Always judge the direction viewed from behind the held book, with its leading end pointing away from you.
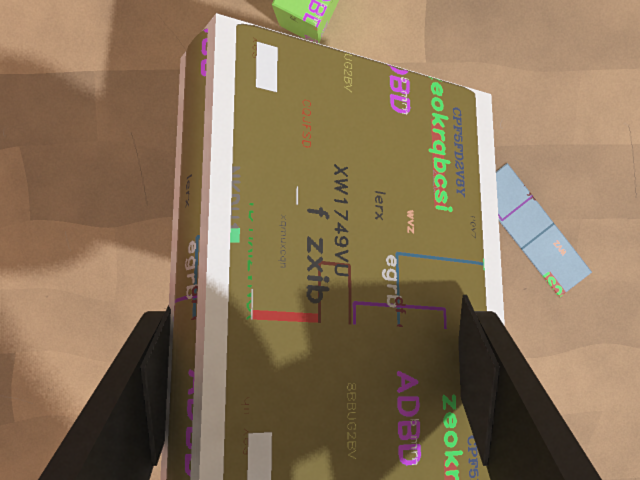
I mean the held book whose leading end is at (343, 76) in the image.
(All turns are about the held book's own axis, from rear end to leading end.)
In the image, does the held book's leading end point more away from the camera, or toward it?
away
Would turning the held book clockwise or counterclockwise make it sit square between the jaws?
counterclockwise
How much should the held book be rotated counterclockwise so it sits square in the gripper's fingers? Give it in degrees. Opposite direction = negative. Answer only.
30
